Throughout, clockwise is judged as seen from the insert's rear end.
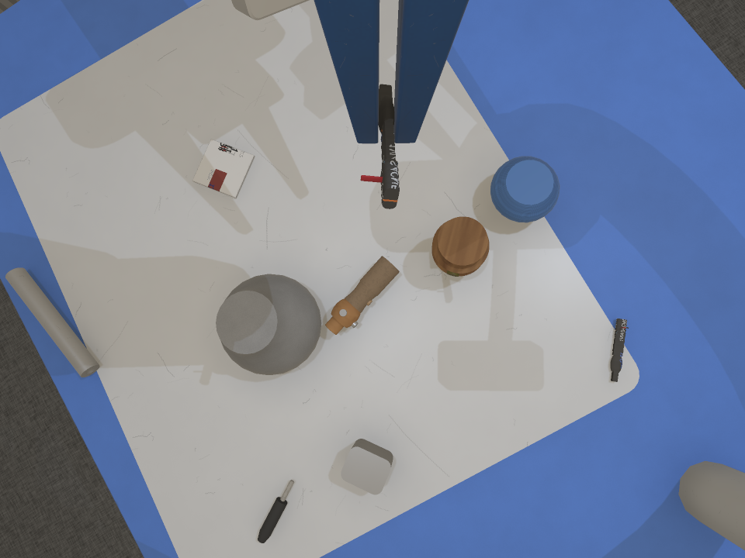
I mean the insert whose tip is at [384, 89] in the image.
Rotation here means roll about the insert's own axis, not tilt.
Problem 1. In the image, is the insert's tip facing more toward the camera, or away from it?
away
